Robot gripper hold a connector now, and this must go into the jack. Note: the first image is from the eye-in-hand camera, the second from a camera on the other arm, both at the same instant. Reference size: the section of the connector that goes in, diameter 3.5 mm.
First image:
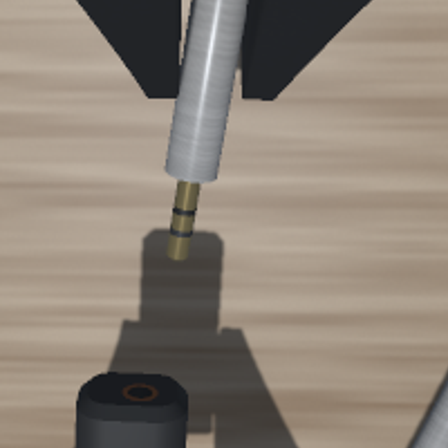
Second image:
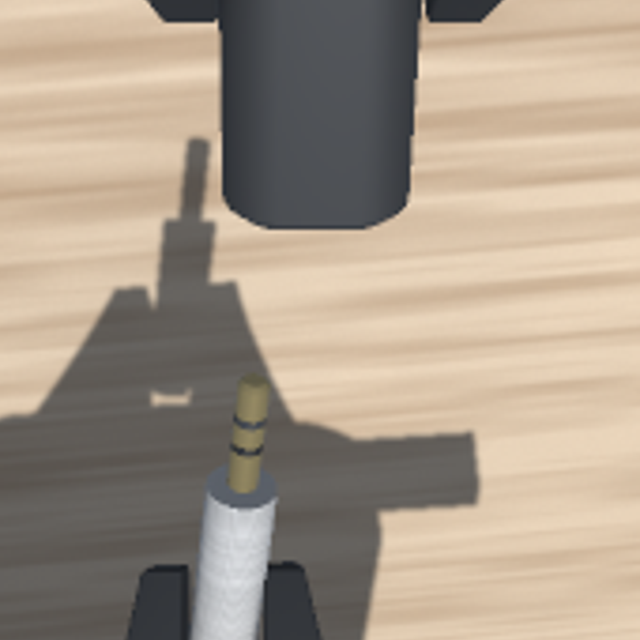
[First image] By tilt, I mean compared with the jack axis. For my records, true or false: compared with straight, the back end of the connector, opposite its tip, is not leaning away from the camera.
True

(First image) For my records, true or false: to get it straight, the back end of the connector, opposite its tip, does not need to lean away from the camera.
False

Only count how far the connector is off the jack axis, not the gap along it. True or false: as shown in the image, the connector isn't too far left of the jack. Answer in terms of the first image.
True

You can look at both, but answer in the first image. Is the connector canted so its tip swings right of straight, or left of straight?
Left
